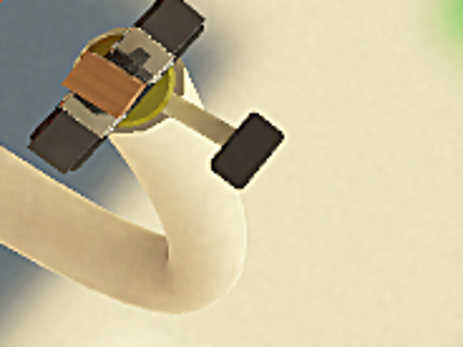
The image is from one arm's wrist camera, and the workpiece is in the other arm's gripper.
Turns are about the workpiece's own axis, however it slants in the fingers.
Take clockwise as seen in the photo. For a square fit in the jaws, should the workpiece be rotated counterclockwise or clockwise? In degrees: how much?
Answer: Clockwise, 6°
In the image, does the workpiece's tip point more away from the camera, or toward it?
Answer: Toward
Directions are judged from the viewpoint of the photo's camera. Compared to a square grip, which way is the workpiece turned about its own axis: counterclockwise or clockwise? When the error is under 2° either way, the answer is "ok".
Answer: Counterclockwise
